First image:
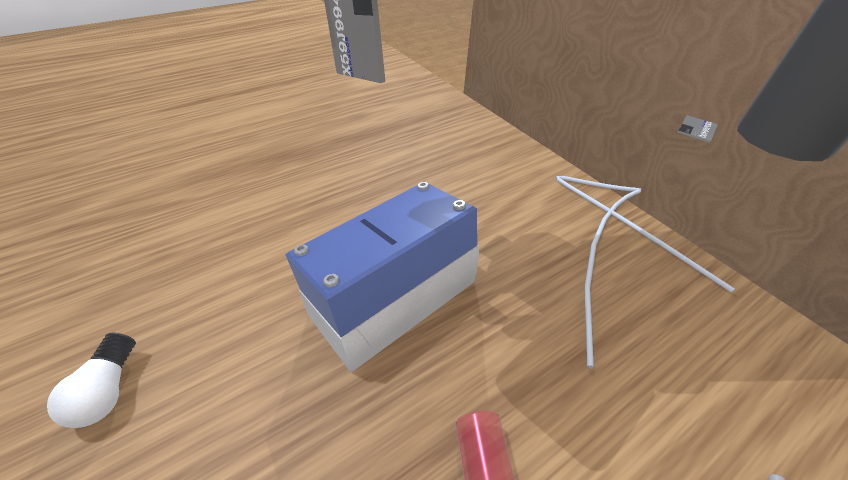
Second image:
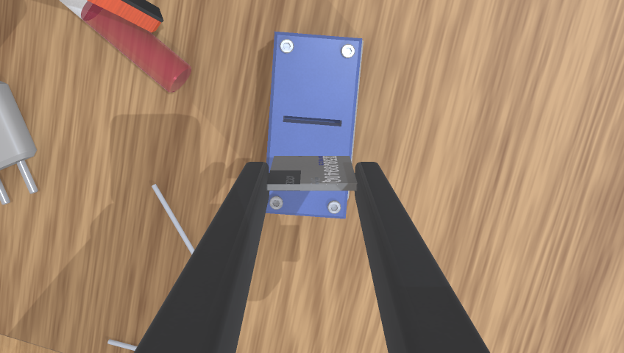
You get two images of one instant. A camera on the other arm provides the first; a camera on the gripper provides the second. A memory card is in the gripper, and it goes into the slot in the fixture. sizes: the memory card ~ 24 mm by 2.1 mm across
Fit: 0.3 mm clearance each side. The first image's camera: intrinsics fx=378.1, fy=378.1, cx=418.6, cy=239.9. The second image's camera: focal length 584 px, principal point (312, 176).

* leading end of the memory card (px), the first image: (359, 77)
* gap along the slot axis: 61.2 mm
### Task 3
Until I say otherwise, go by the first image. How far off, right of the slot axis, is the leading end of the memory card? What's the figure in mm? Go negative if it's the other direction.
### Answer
4.9
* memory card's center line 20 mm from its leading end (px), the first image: (350, 6)
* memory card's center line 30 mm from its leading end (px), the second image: (312, 185)
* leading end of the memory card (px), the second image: (311, 159)
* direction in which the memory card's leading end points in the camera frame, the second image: [0.00, -0.26, 0.96]
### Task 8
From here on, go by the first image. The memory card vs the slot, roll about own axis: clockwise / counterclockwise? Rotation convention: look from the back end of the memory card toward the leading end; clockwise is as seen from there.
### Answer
counterclockwise
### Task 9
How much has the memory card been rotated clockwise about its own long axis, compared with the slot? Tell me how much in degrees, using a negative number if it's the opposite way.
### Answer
-4
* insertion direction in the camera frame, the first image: [0.10, 0.78, 0.62]
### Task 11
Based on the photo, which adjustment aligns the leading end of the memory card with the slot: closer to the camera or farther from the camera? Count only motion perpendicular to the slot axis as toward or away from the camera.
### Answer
closer
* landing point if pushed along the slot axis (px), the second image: (310, 133)
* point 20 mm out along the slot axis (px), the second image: (312, 126)
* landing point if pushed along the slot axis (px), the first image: (388, 225)
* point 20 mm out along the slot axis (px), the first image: (368, 190)
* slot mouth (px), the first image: (377, 231)
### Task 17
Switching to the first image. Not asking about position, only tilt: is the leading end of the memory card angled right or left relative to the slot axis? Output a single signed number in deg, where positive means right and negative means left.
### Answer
-3
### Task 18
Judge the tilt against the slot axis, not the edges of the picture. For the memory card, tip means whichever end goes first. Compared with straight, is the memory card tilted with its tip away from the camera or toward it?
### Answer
It's tilted with its tip toward the camera.
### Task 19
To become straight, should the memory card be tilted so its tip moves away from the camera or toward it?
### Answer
It should be tilted so its tip moves away from the camera.
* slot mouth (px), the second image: (312, 121)
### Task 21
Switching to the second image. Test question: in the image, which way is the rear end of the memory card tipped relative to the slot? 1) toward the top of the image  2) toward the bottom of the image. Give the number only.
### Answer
2
